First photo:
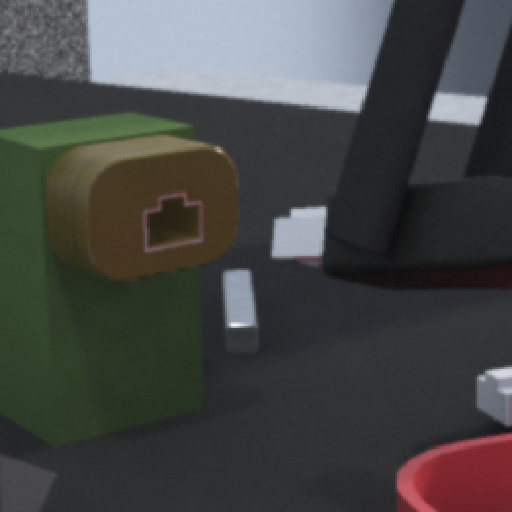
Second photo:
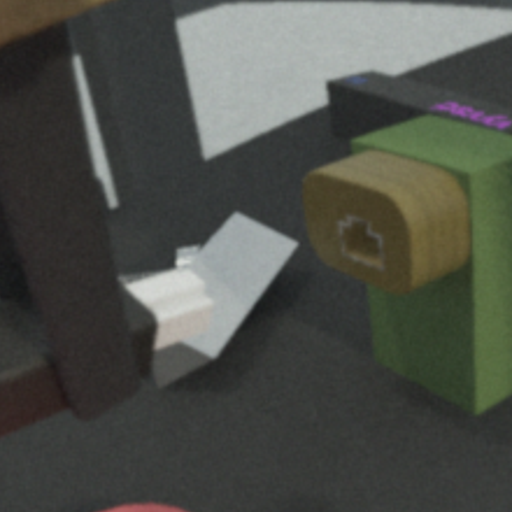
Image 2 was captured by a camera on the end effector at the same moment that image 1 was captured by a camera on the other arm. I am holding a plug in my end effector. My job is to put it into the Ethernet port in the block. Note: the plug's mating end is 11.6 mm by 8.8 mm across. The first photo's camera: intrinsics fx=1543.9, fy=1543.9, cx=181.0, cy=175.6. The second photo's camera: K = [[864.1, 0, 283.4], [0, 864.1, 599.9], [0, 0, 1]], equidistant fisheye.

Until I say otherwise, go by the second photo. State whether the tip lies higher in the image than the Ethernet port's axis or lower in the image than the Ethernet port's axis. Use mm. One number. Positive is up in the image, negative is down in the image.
4.2

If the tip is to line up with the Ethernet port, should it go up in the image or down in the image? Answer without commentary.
Down

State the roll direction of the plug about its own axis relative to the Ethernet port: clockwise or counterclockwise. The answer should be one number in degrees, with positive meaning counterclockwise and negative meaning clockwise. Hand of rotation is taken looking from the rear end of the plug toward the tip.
-19.3

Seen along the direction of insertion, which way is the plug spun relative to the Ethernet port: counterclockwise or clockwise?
It's spun clockwise.
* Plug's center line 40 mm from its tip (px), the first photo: (480, 234)
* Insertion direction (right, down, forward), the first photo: [-0.55, -0.15, 0.82]
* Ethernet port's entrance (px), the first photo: (173, 225)

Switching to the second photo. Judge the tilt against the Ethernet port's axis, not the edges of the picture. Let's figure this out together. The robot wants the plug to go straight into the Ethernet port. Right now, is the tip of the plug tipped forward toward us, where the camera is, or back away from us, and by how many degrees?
Back away from us, 12.2 degrees.
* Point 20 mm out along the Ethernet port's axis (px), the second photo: (286, 279)

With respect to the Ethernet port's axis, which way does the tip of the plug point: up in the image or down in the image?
Down

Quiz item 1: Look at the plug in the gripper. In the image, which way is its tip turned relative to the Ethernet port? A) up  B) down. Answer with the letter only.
B
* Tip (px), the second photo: (192, 299)
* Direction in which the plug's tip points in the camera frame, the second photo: [0.72, -0.45, 0.54]
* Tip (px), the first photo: (297, 243)
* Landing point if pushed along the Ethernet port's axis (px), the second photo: (356, 225)
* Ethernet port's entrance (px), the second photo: (361, 245)
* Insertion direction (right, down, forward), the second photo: [0.79, -0.53, 0.32]
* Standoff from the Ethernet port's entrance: 40.8 mm
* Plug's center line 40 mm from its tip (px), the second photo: (4, 366)

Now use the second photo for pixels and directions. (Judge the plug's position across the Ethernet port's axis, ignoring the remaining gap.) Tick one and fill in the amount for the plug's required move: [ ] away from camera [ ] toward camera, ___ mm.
Away from camera, 1.5 mm

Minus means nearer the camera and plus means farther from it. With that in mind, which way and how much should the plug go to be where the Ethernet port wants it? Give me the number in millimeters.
+1.5 mm
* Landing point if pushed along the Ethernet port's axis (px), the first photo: (169, 204)
